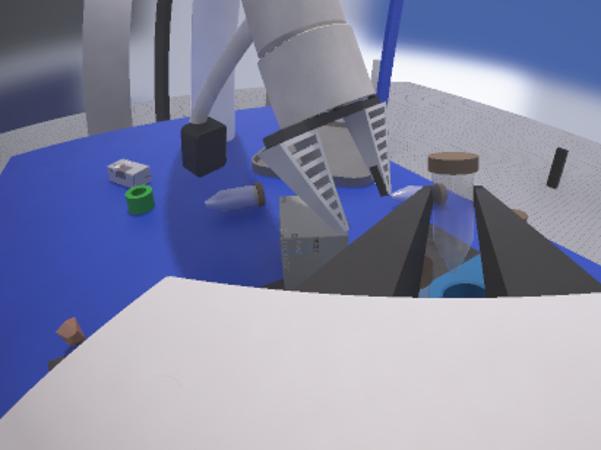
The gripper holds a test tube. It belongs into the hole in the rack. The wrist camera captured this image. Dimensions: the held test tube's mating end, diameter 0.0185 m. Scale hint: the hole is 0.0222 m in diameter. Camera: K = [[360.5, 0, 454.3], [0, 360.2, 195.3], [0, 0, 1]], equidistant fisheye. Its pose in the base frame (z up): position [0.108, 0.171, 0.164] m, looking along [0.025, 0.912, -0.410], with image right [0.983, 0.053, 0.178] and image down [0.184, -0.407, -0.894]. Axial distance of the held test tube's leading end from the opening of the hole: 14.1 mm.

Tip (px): (453, 270)
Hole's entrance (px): (465, 292)
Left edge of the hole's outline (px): (443, 292)
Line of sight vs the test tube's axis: 62.6°
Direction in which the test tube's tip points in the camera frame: [0.00, 0.96, 0.27]
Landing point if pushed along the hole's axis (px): (453, 295)

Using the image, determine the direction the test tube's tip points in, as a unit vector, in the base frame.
[0.18, -0.15, -0.97]

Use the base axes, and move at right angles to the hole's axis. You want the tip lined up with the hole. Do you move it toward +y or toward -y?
+y

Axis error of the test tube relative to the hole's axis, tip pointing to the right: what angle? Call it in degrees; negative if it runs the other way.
-0.5

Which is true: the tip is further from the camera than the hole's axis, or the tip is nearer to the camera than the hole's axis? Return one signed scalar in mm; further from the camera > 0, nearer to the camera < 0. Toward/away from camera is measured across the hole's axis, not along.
-3.5

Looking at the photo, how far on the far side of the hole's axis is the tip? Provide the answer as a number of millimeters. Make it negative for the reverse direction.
-3.5

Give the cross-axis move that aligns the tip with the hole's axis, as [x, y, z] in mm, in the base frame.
[5.5, 3.7, 0.5]

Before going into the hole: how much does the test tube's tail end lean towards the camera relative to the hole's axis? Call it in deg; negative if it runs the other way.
-0.3
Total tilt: 0.6°
